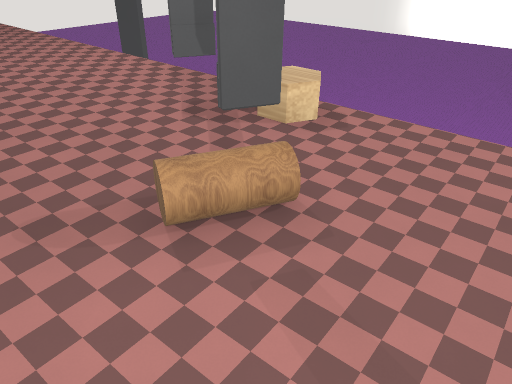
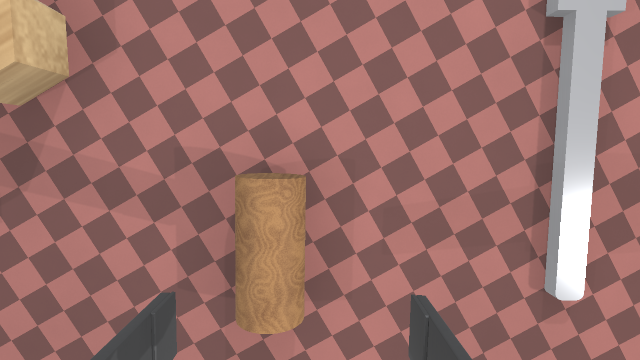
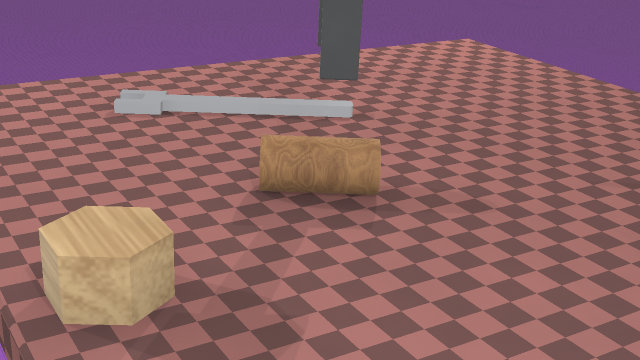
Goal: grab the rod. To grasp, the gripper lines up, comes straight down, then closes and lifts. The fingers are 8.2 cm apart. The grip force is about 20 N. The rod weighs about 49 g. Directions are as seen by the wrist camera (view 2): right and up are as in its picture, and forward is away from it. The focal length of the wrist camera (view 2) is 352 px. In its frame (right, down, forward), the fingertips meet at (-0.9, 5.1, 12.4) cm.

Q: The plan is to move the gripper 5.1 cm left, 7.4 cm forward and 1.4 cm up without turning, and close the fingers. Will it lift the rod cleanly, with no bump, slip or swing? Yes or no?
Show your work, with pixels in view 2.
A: Open fingertips: (138, 244) and (285, 246)
Their height above the table: 0.8 cm
Way in: a finger hits the rod at (280, 284).
Answer: No
